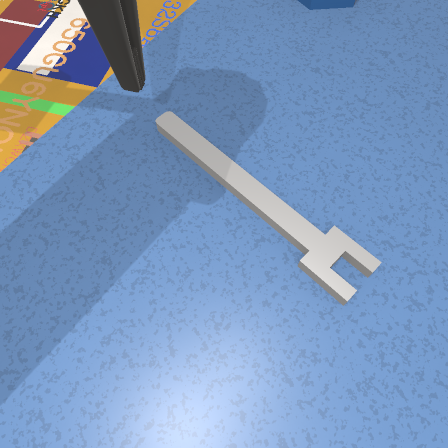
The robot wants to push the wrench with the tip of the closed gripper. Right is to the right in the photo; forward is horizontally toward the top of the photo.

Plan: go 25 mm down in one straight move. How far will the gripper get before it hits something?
All the way
